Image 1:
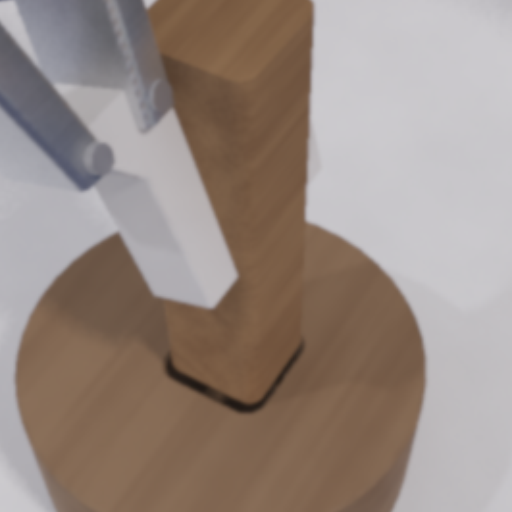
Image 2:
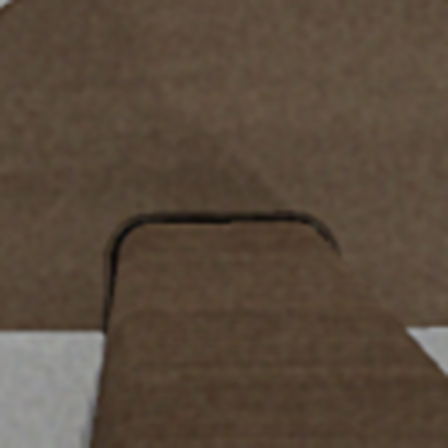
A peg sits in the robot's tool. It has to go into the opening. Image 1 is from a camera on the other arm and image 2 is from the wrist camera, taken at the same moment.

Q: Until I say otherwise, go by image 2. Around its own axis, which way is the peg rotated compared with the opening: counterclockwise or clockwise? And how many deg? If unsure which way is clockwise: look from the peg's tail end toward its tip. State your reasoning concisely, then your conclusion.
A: Across its tip, its midline runs from (120, 341) to (334, 338)
Matched to the opening, that would run from (120, 341) to (334, 338)
So it's rolled about 0°
So: 0°
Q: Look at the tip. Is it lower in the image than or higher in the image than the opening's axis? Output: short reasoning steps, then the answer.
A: Tip at (227, 340), opening at (225, 344)
Gap along the axis ≈ 2.5 mm
Pushed straight in, it lands at (226, 335)
Its miss has a component of 9.6 px up in the image
Scale that way ≈ 10.55 px/mm
Offset = 9.6 / 10.55 = 0.9 mm
So: higher
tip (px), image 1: (237, 349)
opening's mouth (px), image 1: (234, 354)
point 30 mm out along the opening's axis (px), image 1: (230, 264)
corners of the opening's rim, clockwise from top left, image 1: (216, 295), (308, 338), (253, 417), (157, 370)
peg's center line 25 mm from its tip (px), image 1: (233, 274)
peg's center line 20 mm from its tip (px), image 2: (239, 387)
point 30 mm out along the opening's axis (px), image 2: (243, 419)
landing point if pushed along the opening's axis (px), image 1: (237, 356)
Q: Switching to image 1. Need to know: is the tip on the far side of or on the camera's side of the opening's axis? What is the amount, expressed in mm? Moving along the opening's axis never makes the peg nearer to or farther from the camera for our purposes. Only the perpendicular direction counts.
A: 0.6 mm to the camera's side
